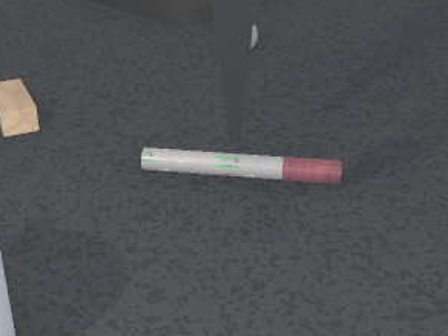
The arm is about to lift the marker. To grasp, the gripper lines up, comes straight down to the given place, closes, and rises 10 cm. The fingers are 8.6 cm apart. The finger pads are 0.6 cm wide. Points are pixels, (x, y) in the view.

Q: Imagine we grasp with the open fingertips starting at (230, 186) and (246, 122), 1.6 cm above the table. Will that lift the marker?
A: No.
